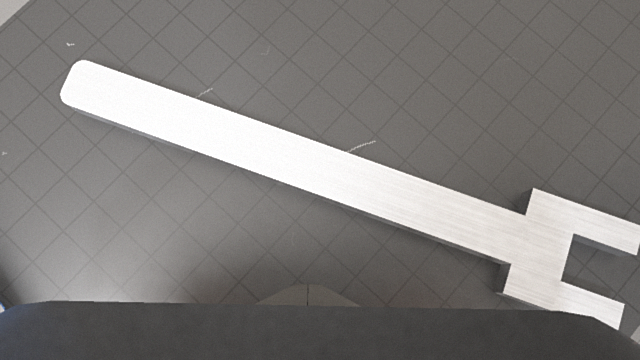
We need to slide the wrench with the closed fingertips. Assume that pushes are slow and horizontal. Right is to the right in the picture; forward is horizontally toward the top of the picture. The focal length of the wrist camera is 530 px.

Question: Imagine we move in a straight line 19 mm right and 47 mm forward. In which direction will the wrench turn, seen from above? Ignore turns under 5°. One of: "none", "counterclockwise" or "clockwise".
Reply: clockwise

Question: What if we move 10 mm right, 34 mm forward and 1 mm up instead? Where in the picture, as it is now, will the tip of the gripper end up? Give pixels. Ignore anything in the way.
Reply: (341, 175)

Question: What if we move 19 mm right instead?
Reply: (373, 292)

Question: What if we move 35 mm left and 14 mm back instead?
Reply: (185, 343)

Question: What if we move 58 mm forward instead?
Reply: (308, 99)
